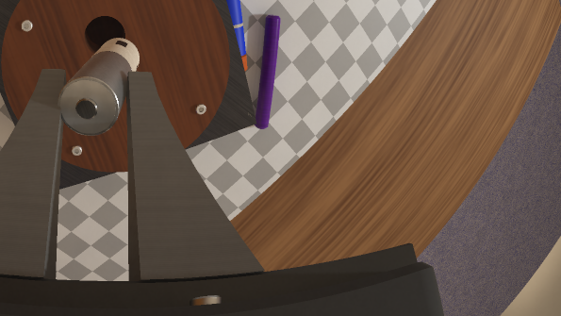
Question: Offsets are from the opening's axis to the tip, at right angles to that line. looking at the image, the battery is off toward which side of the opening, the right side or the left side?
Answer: the right side
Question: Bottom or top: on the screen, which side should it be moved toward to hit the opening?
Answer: top
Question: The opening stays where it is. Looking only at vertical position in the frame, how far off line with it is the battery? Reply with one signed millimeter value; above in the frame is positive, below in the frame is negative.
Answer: -3.3 mm
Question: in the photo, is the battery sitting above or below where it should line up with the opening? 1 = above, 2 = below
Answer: 2
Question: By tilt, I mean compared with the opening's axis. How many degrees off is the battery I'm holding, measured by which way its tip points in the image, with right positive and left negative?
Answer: 11°
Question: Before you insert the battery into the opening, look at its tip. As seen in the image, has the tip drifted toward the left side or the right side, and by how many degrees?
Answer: The right side, 11 degrees
